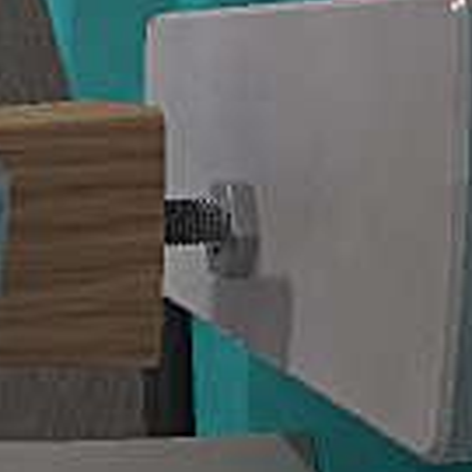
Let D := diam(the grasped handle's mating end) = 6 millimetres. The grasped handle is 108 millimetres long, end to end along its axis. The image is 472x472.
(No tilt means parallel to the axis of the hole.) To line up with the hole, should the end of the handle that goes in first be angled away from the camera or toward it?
toward

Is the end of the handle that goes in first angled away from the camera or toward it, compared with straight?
away

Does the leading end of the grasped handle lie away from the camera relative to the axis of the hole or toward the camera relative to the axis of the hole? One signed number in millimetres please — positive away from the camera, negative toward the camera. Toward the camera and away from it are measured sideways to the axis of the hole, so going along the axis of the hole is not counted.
-2.4

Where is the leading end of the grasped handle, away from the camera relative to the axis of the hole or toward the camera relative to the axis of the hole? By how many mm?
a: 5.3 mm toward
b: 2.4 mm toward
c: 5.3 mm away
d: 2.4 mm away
b

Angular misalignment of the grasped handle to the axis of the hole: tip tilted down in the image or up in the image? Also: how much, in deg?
2 deg up

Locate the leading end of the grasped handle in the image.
(220, 219)

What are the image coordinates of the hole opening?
(217, 229)

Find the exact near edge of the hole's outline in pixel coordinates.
(225, 229)

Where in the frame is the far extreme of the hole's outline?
(209, 229)

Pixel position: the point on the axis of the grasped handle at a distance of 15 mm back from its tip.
(108, 226)

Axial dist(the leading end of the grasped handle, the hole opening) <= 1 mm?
yes

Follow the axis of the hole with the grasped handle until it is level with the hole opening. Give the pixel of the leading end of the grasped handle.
(223, 219)
